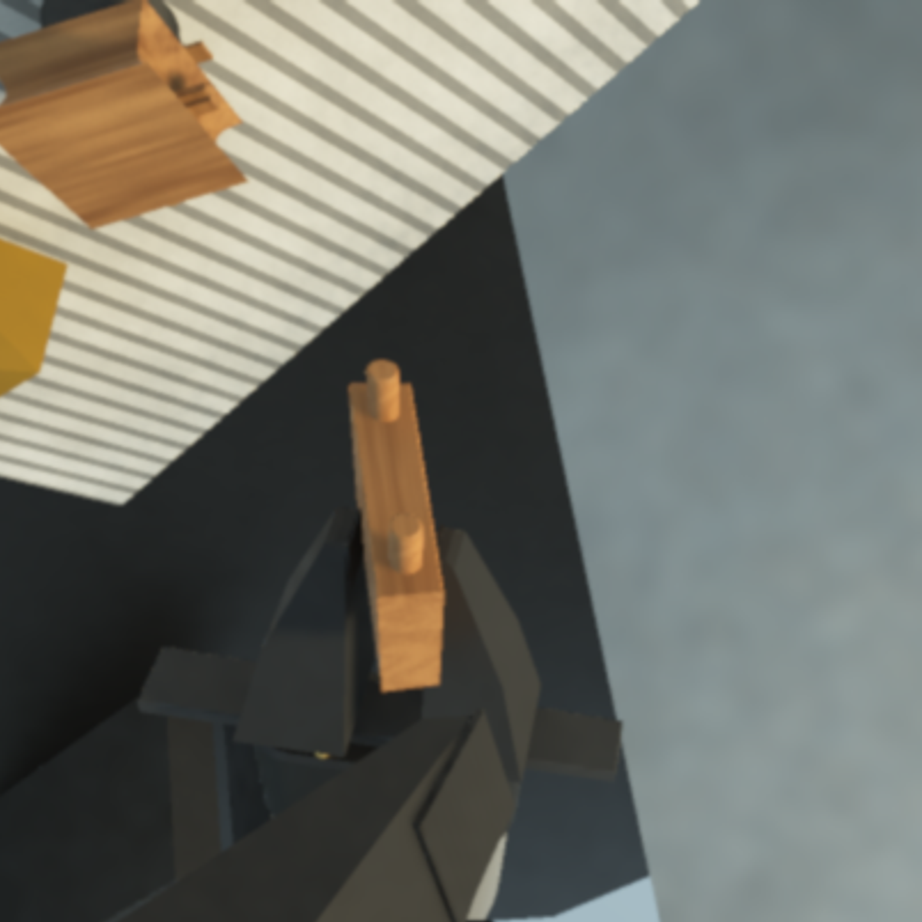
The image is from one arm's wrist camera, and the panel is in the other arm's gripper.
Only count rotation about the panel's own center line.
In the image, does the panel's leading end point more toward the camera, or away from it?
Toward

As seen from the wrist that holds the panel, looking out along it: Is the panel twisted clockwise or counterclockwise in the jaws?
Clockwise
